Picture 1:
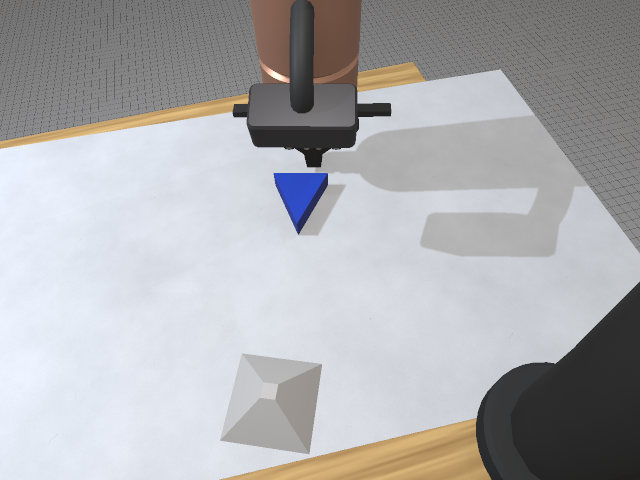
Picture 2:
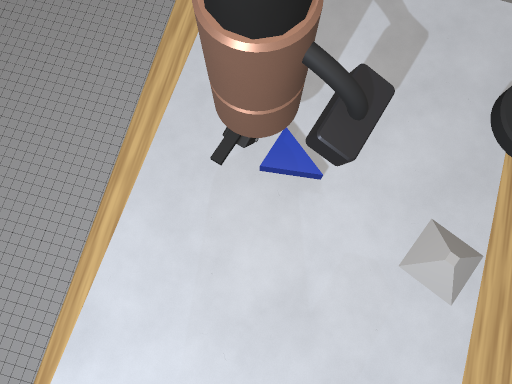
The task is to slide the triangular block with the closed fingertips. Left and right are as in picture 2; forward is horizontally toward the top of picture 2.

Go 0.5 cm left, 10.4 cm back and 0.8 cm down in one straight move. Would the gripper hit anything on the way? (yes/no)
yes
